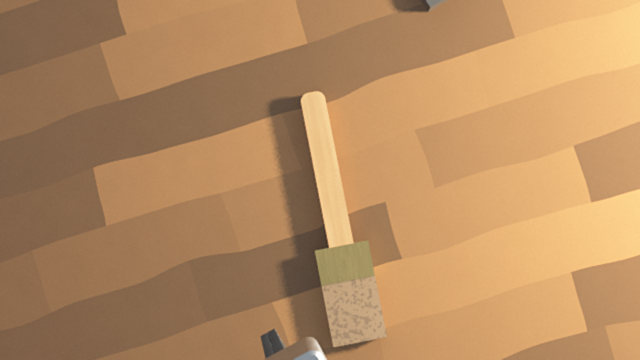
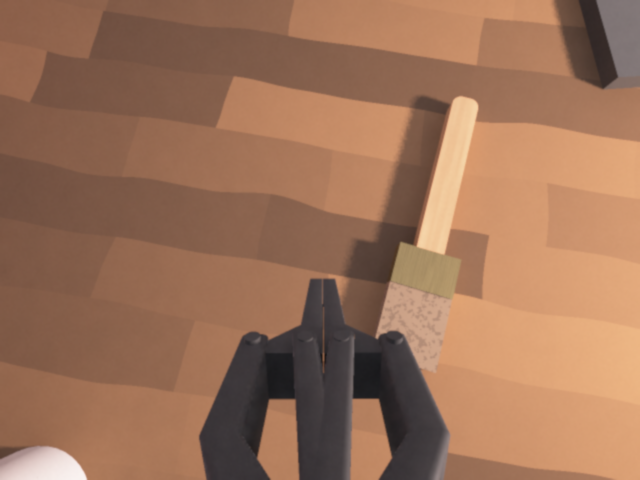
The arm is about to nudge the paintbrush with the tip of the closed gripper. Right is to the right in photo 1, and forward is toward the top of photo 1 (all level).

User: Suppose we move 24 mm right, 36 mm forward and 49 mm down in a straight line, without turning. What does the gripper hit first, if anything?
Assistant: Nothing
